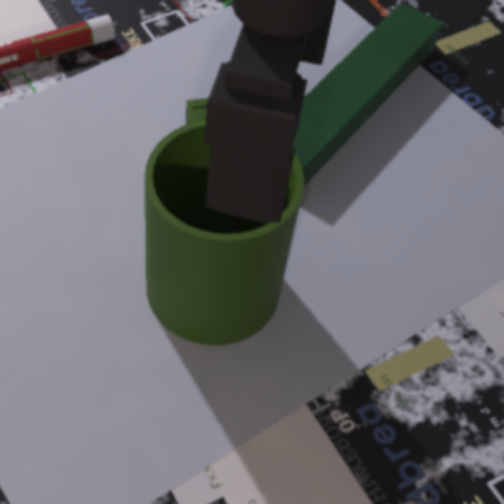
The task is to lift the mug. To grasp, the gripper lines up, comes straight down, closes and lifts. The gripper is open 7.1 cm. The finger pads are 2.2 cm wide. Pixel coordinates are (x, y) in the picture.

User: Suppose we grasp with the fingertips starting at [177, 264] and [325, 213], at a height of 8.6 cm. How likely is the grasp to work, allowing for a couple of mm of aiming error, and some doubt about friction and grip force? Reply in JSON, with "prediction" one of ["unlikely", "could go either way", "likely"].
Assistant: {"prediction": "could go either way"}
